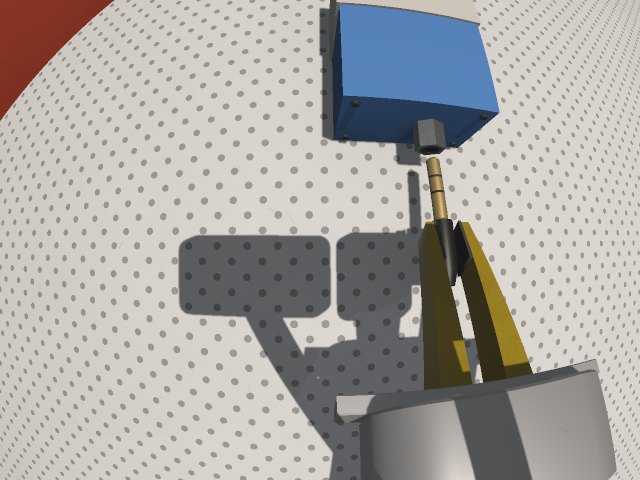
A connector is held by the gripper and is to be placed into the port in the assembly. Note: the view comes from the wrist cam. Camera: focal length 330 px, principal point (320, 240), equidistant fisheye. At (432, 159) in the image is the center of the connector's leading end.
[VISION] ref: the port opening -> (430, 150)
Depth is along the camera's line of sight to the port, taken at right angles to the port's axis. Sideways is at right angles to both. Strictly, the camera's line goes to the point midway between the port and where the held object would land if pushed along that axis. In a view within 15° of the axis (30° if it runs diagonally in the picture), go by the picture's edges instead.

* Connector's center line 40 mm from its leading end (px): (443, 244)
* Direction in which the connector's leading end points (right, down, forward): [-0.02, -0.97, 0.24]
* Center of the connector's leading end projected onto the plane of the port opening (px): (431, 152)
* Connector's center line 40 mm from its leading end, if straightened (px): (437, 246)
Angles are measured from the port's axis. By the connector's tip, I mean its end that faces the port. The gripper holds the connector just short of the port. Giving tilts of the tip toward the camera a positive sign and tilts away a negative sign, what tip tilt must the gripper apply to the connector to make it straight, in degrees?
+7°
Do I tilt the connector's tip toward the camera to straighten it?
Yes.
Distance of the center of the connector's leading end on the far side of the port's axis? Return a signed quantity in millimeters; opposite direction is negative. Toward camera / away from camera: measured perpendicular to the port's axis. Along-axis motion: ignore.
2.7
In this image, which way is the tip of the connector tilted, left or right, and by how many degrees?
Left, 4 degrees
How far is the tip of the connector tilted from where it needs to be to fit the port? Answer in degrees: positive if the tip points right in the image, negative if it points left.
-4°
